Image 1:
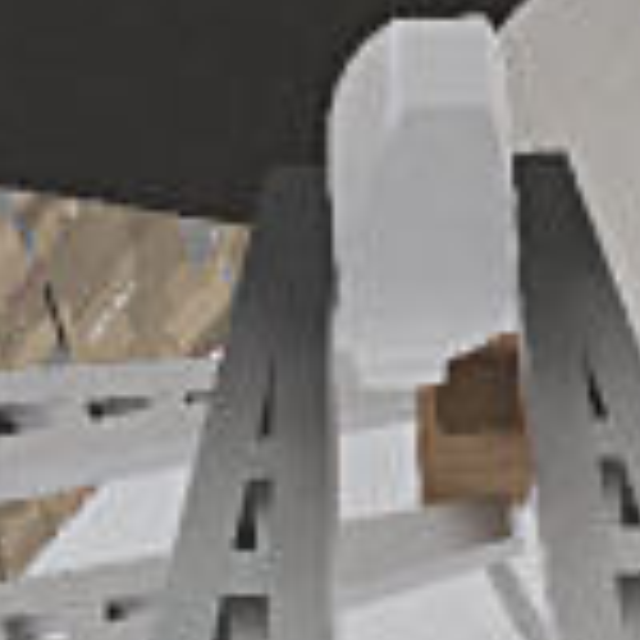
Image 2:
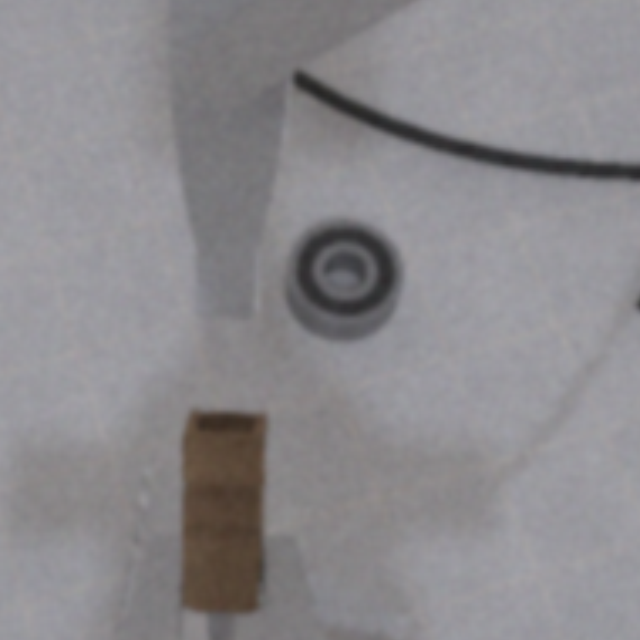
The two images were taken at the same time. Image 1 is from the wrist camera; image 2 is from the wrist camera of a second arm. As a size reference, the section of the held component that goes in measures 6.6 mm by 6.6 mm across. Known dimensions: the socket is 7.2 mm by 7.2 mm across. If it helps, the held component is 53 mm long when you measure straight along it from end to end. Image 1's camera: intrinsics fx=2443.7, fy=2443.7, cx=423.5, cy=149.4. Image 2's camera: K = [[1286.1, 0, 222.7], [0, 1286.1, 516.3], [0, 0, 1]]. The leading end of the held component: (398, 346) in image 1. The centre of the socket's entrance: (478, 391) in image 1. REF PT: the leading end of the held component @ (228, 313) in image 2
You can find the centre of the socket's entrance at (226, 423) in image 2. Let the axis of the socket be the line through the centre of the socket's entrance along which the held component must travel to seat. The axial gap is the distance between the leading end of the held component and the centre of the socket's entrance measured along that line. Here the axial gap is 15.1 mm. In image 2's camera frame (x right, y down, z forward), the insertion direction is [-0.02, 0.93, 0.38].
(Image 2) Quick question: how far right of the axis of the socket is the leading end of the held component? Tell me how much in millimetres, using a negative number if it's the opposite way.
0
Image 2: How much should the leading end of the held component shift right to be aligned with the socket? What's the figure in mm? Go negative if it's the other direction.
0
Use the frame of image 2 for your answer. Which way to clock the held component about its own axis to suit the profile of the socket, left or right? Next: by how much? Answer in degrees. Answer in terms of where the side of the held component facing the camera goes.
0°
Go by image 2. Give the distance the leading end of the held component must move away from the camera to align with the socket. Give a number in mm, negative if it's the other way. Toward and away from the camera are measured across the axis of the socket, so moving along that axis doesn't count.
7
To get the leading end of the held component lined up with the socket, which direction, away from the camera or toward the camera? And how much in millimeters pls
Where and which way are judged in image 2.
Away, 7 mm
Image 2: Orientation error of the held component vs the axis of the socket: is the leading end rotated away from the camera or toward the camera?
Toward
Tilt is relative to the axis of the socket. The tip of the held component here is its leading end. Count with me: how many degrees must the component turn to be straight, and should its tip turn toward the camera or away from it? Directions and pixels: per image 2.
3 degrees, away from the camera.
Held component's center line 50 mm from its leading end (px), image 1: (439, 86)
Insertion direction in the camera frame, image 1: [-0.01, 0.37, 0.93]
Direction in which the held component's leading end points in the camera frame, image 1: [-0.06, 0.38, 0.92]
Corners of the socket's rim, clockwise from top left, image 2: (199, 413), (257, 415), (254, 433), (193, 431)
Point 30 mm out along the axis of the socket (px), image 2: (230, 168)
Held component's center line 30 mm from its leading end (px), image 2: (233, 27)
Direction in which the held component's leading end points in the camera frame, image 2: [-0.02, 0.94, 0.34]
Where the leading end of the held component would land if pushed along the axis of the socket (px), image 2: (225, 441)
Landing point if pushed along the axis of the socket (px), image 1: (397, 400)
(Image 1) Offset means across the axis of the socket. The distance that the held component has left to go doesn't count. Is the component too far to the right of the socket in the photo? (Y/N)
N
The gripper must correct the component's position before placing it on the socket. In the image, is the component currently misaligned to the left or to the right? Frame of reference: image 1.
To the left
